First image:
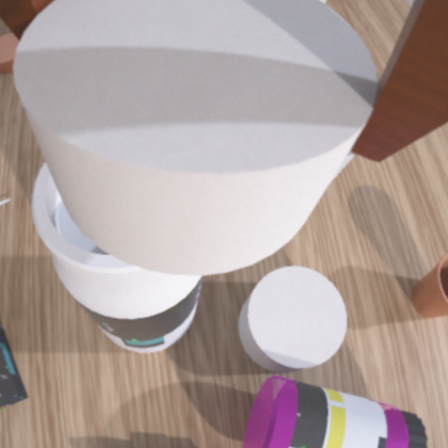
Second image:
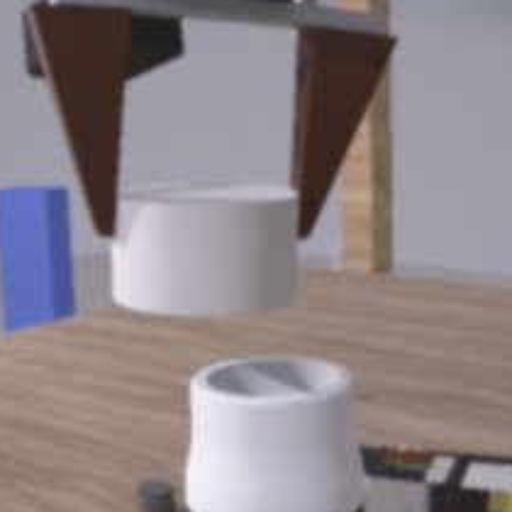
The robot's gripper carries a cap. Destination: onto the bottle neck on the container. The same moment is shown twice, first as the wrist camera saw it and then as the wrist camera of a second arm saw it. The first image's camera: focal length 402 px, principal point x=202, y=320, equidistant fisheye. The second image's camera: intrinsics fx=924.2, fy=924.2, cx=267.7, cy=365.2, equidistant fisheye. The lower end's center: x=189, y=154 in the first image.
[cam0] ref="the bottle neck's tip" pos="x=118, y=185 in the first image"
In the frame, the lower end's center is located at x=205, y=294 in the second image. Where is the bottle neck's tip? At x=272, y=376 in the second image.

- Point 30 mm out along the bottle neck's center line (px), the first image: x=102, y=112
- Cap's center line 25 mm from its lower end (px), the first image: x=197, y=56
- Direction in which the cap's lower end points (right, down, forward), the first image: [-0.08, 0.26, 0.96]
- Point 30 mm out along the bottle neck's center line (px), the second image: x=270, y=278
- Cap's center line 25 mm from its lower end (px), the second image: x=204, y=208
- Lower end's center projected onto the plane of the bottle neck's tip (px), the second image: x=208, y=384
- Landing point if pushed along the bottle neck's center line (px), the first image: x=184, y=214

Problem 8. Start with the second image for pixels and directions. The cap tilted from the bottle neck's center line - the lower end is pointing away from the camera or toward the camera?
Away

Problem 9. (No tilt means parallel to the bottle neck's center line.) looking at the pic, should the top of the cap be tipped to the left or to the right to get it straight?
left

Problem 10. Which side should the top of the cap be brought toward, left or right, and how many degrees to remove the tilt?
Left, 2°

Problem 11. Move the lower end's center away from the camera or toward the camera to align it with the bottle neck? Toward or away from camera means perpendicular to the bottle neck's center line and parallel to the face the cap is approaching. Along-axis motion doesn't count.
Away

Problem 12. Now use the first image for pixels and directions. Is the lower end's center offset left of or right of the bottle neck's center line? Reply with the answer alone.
Right

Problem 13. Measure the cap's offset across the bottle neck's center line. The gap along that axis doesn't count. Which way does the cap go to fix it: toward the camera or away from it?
Away from the camera, 10.9 mm.
